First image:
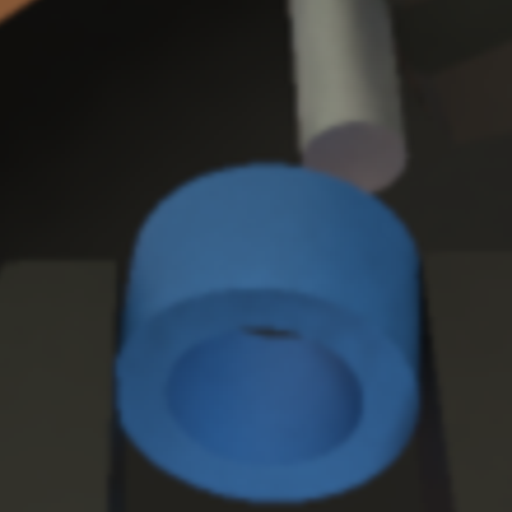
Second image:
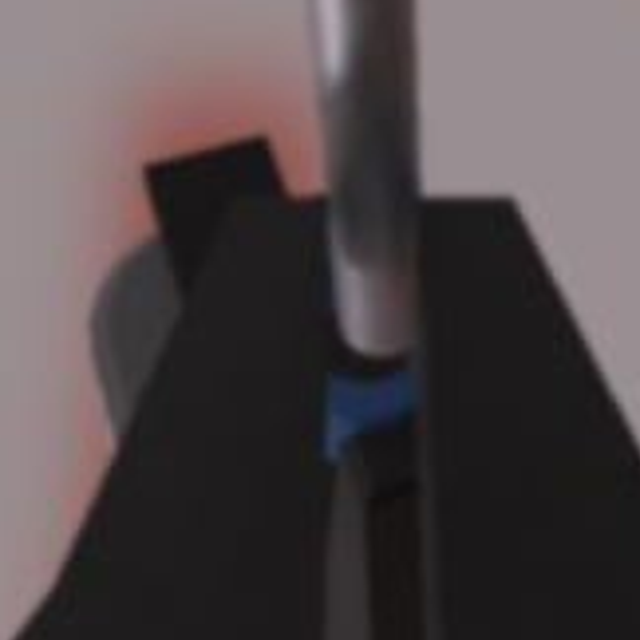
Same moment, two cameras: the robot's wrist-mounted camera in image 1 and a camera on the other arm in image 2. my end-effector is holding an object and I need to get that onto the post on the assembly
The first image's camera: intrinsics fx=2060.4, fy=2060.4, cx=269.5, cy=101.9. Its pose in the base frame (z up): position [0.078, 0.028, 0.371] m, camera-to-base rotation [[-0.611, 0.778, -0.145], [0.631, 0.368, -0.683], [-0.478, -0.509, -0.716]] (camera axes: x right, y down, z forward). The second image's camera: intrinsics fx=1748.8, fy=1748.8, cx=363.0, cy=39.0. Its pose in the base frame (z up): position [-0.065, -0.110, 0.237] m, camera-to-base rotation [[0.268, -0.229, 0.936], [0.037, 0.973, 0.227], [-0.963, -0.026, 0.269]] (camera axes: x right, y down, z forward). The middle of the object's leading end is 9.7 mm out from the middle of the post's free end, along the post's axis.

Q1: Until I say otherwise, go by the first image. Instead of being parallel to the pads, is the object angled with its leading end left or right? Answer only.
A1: Right
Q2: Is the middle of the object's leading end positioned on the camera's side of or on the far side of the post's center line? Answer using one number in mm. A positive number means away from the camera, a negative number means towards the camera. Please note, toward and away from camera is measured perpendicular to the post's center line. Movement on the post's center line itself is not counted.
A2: -1
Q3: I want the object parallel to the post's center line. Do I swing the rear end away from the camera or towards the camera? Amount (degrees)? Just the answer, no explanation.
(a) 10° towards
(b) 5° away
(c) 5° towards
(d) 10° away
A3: b
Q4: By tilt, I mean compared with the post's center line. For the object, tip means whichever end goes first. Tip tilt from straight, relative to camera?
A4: 5° away from the camera.
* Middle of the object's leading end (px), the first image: (277, 271)
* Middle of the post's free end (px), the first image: (354, 159)
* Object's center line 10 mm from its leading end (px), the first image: (265, 392)
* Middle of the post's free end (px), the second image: (382, 316)
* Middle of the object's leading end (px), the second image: (363, 320)
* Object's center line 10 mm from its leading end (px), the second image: (356, 366)
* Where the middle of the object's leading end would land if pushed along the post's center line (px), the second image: (358, 261)
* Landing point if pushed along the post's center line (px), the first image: (271, 158)
